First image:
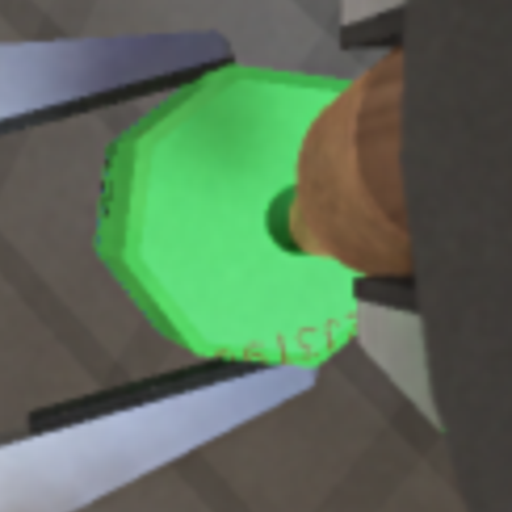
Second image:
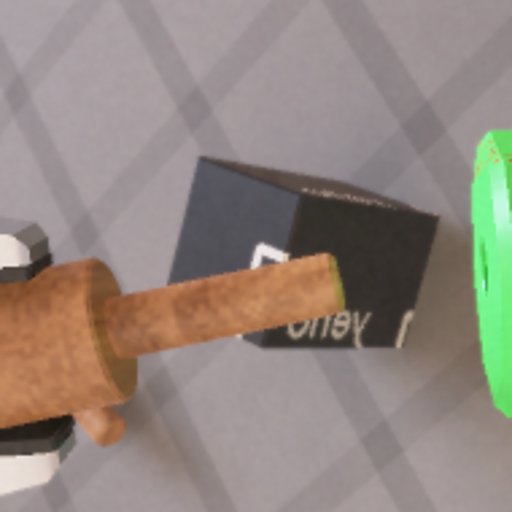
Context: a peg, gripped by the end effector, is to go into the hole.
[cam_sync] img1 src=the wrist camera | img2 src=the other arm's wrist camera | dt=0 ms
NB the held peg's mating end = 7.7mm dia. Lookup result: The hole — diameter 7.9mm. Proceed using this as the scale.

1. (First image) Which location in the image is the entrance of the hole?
(301, 219)
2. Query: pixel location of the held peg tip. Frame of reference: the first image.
(323, 221)
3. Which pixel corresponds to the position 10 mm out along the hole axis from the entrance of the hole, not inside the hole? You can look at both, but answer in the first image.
(321, 220)
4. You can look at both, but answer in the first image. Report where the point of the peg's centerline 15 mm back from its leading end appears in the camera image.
(358, 201)
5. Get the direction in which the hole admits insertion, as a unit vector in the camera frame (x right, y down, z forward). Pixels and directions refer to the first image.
[-0.13, -0.02, 0.99]
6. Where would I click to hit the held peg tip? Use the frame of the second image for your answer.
(339, 281)
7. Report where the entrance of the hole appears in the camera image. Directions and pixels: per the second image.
(484, 268)
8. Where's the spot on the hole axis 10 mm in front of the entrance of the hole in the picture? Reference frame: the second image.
(405, 273)
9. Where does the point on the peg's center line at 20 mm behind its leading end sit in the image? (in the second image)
(178, 315)
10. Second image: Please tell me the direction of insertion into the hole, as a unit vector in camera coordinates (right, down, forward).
[0.99, -0.07, 0.13]
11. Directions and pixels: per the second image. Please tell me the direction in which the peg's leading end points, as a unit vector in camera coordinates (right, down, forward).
[0.97, -0.21, 0.09]
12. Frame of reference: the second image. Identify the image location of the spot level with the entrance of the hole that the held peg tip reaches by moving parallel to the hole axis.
(485, 272)
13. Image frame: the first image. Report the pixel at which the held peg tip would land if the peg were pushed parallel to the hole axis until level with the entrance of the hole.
(286, 218)
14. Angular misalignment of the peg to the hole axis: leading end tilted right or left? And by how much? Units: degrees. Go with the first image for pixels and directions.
0 degrees
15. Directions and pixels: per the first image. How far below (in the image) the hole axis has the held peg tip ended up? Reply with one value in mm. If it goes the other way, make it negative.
-0.1
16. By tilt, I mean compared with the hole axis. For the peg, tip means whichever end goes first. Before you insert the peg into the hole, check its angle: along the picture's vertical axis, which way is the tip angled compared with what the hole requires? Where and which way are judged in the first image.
Down
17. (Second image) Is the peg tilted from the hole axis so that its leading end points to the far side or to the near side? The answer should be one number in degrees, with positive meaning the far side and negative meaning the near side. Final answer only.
-2
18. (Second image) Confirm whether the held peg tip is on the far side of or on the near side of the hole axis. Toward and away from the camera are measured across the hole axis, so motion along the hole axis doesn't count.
near side
